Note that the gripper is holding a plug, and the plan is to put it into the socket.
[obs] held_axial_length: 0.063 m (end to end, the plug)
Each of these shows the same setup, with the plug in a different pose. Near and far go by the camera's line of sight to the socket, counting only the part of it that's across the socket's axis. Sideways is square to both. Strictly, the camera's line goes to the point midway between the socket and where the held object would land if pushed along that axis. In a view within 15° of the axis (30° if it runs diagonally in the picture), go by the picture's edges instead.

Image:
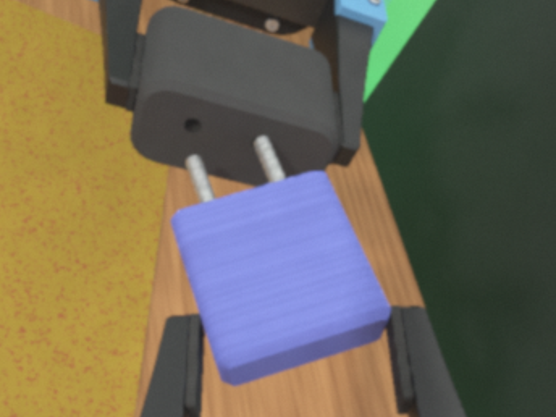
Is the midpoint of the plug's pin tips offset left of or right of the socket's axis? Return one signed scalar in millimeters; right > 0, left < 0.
0.2

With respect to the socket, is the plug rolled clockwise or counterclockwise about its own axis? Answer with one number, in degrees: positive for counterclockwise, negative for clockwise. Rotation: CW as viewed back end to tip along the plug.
22

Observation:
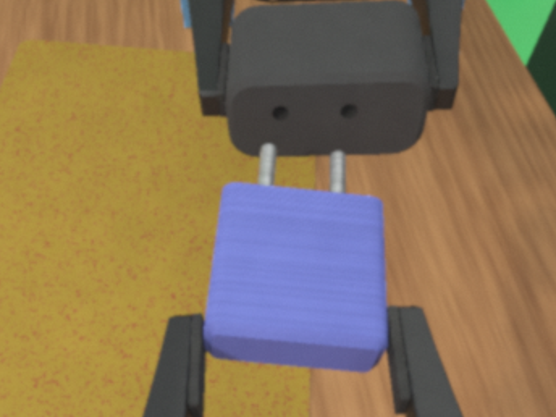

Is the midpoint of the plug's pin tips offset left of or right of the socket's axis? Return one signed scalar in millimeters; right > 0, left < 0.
-3.3

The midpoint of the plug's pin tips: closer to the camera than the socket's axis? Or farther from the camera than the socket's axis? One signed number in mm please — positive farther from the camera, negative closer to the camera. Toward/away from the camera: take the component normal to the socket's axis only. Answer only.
3.5

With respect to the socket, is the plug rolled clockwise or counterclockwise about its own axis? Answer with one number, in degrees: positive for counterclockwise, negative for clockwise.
-7

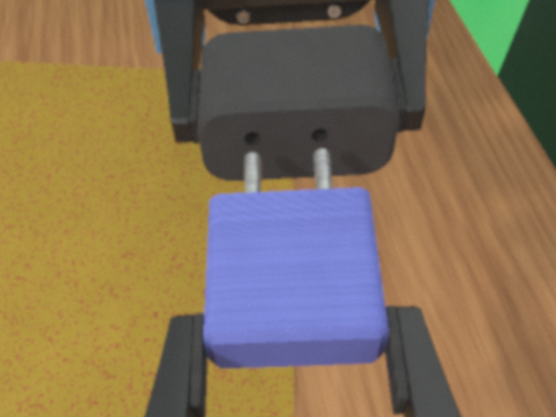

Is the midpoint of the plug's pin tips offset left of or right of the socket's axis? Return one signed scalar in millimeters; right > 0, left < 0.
0.0

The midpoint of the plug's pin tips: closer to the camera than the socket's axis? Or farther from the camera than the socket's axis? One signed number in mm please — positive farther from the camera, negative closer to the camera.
0.0

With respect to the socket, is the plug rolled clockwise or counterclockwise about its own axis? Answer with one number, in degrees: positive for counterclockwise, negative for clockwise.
0

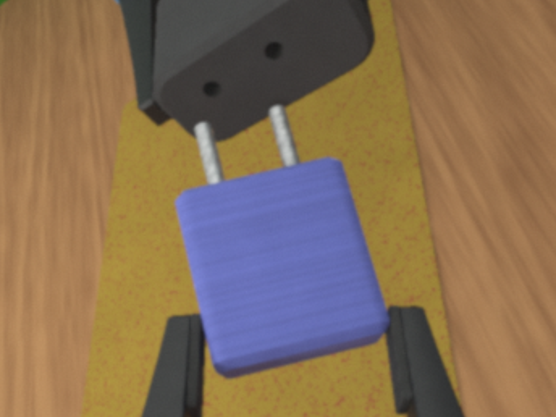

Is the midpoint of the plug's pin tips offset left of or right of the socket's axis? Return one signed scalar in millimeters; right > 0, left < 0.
-1.2

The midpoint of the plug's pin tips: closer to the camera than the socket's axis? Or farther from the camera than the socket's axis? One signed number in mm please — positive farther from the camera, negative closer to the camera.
5.3

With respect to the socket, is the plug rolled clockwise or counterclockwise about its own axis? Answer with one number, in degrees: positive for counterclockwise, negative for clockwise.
-30

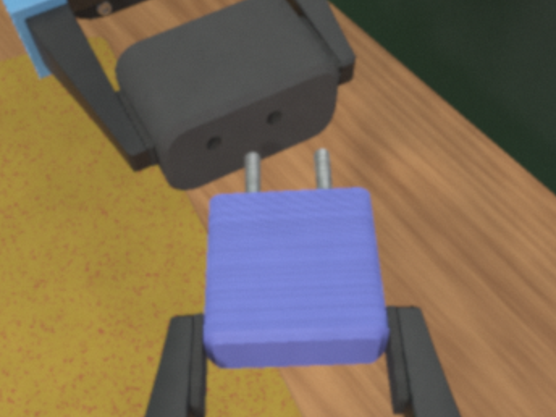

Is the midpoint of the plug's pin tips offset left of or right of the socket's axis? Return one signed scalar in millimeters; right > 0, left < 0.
6.0

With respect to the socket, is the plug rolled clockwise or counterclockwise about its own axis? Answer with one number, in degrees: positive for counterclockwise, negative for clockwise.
0

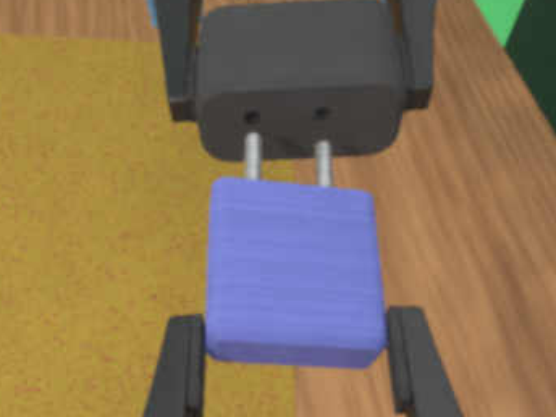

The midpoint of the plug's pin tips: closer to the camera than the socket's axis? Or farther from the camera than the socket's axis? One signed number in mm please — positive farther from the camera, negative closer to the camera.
2.2

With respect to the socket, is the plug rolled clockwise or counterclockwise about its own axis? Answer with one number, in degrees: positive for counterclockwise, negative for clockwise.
-12

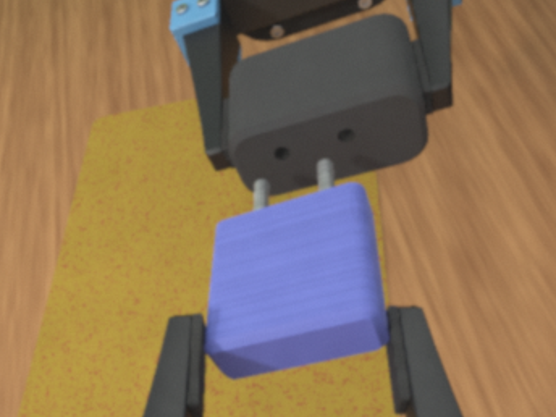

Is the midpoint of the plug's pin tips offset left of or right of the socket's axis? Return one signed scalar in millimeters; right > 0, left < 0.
-6.4

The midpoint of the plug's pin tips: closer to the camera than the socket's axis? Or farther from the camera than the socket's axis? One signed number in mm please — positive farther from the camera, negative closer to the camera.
3.0

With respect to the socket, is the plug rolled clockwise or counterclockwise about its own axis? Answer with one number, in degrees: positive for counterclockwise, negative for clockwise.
3

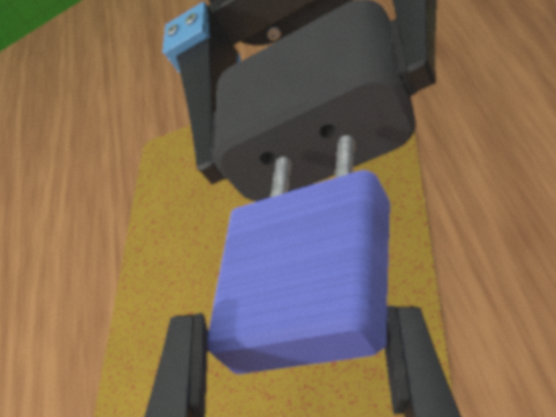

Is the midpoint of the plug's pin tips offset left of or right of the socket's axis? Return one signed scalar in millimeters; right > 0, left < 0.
4.7

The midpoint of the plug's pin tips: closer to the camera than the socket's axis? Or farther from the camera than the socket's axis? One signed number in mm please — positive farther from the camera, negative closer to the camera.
-2.7

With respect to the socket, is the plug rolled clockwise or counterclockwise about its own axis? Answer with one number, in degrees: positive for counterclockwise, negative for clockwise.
0
